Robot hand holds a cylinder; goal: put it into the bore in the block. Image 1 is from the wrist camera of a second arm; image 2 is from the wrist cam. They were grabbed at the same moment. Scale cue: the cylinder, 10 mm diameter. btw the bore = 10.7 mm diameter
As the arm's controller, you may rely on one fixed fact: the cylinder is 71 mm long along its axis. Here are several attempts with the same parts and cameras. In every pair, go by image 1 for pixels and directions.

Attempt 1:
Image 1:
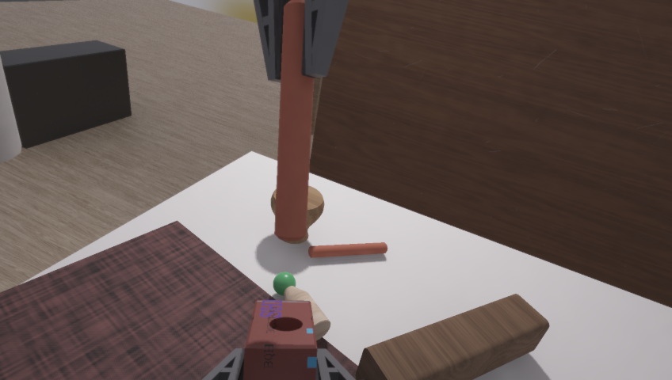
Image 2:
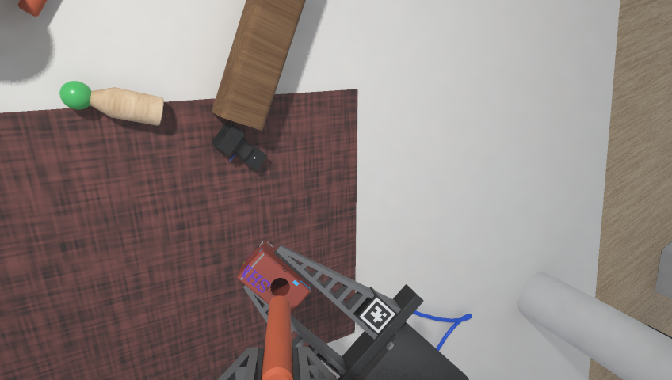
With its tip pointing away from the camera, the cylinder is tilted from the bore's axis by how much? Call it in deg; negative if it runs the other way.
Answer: 0
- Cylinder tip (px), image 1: (290, 238)
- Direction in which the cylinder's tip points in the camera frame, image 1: [-0.05, 0.99, 0.09]

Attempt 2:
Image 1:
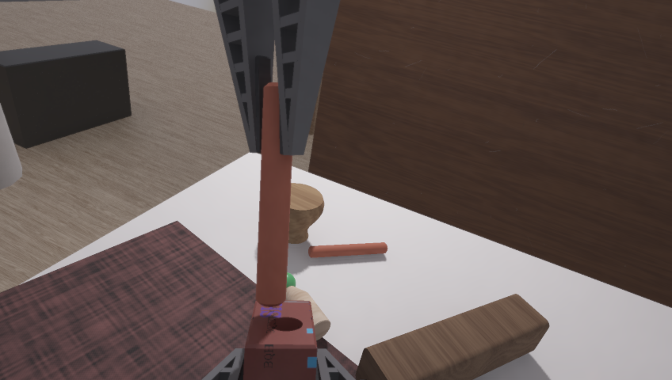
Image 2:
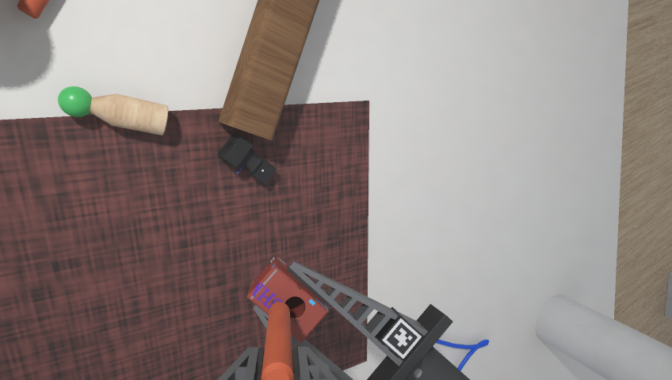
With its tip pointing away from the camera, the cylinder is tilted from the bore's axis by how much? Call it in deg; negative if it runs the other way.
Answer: 0
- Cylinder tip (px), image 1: (270, 302)
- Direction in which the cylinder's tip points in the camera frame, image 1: [-0.05, 0.99, 0.09]

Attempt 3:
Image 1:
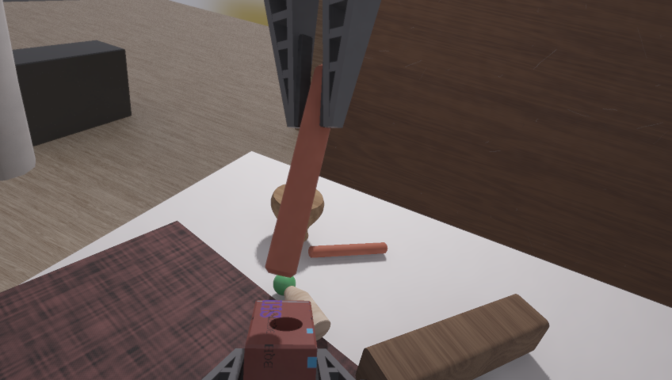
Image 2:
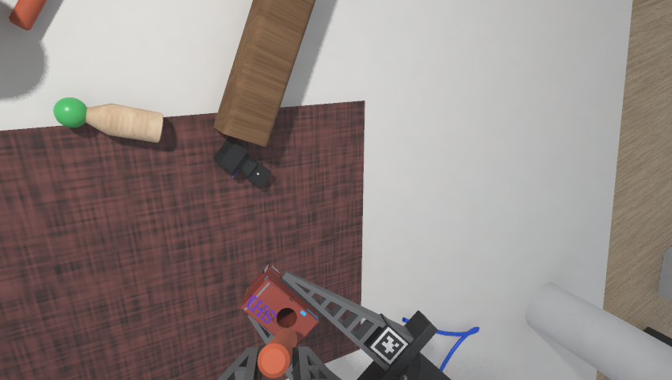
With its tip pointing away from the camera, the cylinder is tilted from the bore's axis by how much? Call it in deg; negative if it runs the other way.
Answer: -16
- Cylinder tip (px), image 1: (279, 275)
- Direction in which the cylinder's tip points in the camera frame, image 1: [-0.22, 0.96, -0.19]
